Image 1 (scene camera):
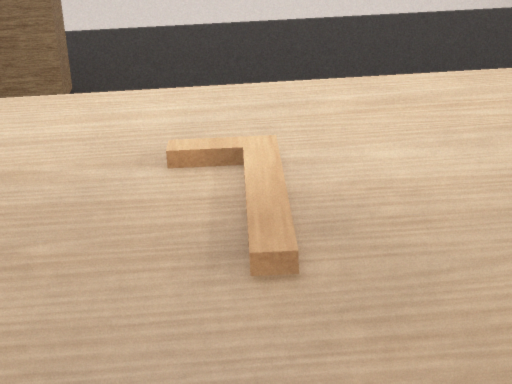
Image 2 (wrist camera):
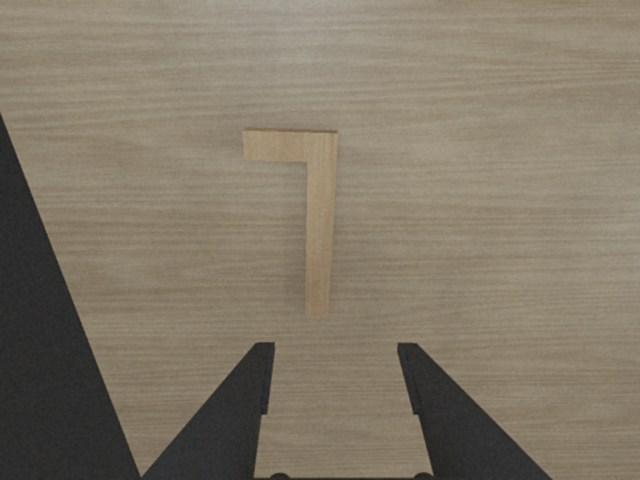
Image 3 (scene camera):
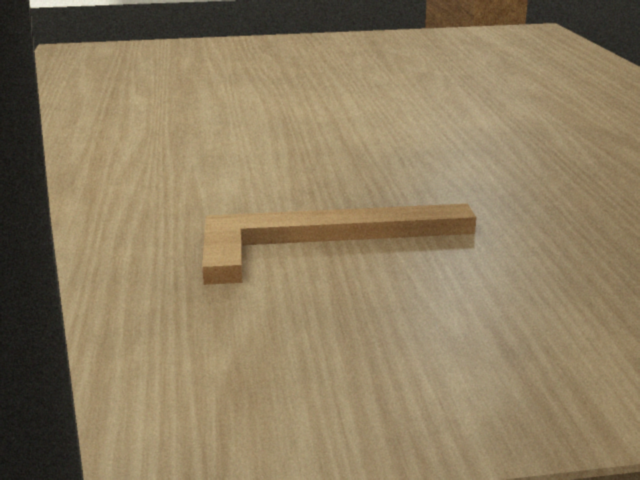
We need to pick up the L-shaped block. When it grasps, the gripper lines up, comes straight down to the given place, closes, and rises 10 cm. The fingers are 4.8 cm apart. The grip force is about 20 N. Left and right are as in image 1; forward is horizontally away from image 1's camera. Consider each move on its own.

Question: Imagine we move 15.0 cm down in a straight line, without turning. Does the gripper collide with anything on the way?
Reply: No.

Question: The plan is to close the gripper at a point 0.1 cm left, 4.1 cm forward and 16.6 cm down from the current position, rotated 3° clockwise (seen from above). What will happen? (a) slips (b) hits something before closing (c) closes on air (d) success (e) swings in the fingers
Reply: b

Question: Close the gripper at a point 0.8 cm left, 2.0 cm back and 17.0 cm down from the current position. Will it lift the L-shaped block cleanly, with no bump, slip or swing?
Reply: Yes.

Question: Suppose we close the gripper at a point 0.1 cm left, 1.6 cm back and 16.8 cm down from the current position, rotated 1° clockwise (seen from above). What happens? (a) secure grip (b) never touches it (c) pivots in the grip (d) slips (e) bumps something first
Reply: a

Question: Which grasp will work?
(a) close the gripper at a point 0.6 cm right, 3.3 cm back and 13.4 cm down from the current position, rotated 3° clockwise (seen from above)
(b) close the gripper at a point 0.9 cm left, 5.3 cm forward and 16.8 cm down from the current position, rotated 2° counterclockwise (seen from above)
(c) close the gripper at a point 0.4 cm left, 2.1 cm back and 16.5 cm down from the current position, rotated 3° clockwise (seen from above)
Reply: (c)
